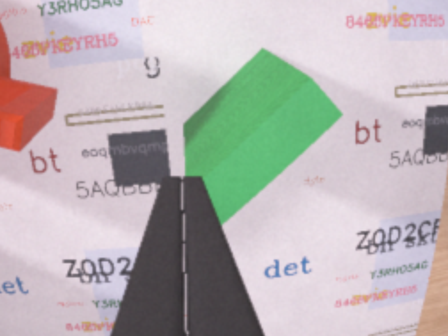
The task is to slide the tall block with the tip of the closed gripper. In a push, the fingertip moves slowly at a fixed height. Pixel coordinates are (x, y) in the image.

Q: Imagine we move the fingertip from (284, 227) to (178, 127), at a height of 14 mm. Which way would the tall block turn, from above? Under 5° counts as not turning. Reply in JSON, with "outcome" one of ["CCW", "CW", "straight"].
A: {"outcome": "CW"}
